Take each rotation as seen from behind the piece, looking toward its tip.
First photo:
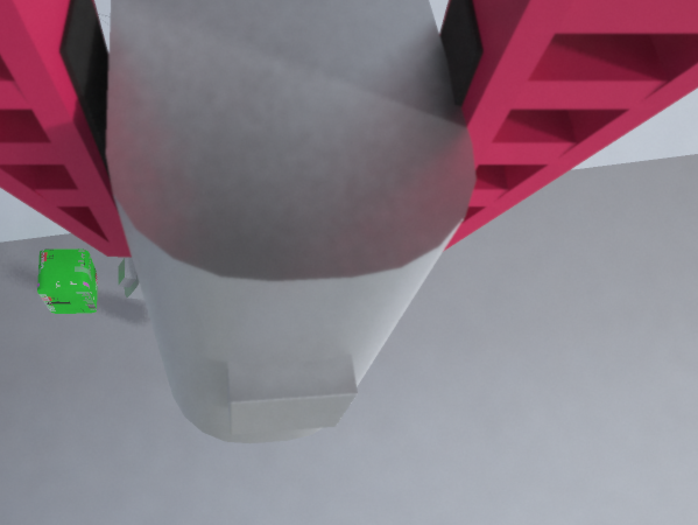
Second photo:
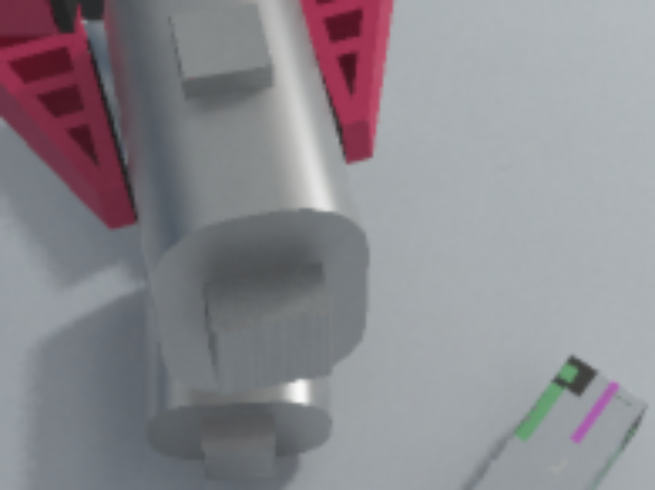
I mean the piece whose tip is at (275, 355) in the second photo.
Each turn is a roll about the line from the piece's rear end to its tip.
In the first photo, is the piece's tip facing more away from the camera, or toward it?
Away

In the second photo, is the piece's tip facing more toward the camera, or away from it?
Toward

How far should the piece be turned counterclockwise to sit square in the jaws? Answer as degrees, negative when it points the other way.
-5
